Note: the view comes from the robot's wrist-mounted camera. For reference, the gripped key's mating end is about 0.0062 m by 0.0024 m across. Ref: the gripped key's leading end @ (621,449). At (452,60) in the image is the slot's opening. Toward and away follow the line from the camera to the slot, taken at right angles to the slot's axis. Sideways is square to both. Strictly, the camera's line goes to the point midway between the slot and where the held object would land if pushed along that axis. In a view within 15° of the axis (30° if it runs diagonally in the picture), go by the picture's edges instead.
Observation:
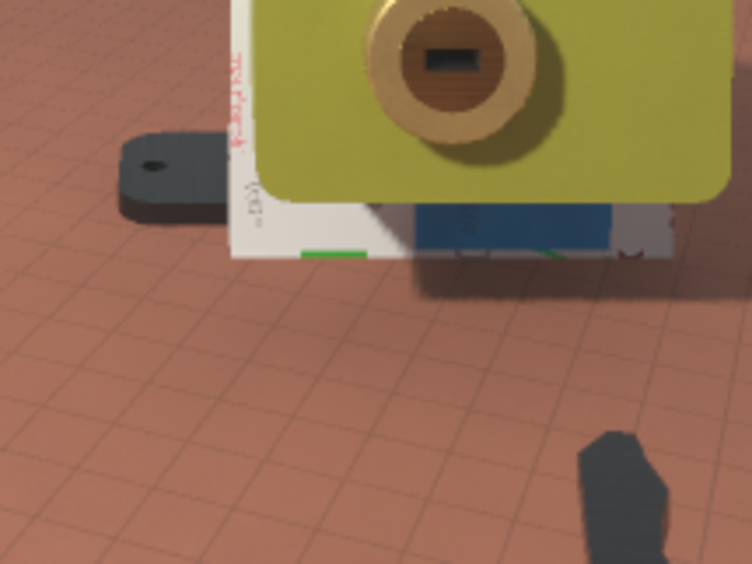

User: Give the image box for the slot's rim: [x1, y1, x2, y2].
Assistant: [424, 48, 480, 71]
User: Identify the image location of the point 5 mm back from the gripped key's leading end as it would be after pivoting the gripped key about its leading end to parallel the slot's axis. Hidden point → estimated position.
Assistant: (640,493)
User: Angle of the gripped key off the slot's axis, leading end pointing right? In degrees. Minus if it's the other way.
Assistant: 8
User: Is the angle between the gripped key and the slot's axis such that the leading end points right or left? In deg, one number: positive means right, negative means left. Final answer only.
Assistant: 8
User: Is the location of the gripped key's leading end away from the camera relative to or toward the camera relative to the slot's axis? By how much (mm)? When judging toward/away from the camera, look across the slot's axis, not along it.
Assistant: 0 mm
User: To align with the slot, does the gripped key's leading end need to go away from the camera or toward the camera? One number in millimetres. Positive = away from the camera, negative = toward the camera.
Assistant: 0
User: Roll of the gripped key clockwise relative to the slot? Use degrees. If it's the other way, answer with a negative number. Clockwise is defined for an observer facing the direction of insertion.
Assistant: 0
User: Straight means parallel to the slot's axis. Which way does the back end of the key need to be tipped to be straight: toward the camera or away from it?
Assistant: The back end needs to be tipped away from the camera.
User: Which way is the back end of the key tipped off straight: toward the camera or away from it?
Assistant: The back end is tipped toward the camera.
